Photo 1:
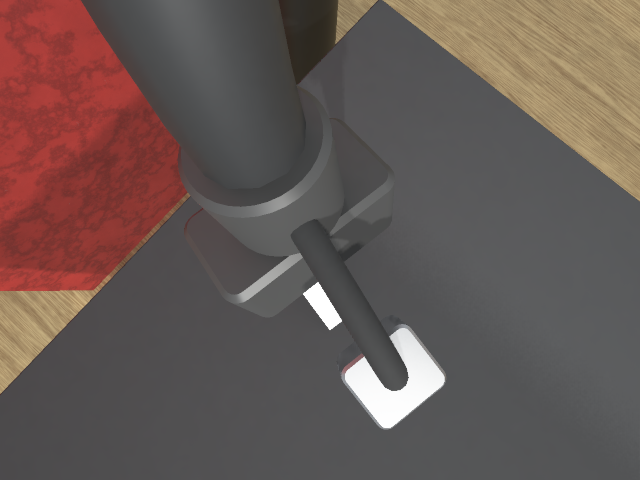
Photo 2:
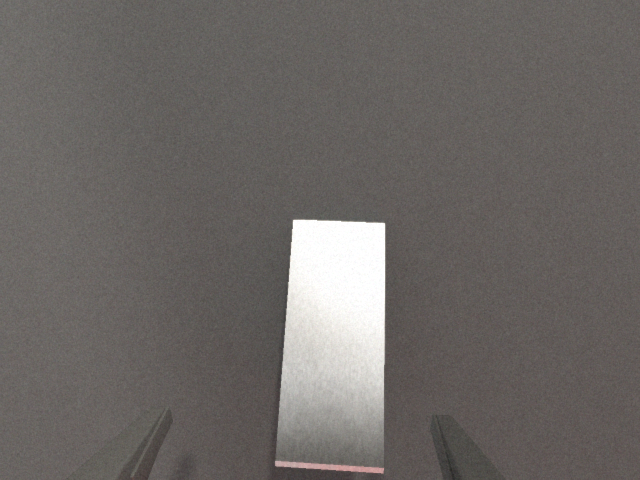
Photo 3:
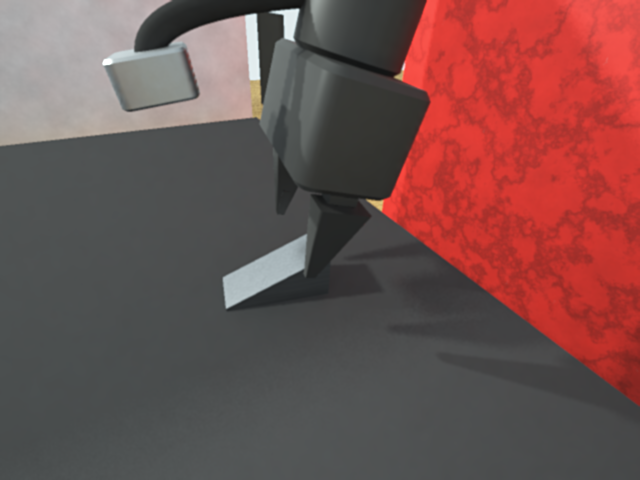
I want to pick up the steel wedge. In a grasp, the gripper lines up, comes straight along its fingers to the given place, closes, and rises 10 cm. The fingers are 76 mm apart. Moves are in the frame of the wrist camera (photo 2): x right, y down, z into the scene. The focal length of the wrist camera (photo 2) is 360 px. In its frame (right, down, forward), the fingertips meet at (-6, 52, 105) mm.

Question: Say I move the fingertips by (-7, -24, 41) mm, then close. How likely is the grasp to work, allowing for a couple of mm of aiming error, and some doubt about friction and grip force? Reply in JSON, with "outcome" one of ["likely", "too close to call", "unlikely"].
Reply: {"outcome": "too close to call"}

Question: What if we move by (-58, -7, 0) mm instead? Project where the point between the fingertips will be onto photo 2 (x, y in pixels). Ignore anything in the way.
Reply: (101, 392)

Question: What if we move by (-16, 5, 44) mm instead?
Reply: (267, 376)

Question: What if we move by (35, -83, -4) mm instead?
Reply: (422, 129)

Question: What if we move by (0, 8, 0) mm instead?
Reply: (299, 443)
